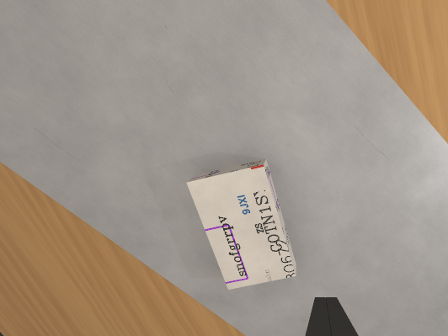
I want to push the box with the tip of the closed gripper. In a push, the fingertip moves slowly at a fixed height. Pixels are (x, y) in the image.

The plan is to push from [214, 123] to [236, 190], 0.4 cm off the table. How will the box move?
It slides along with almost no turn.
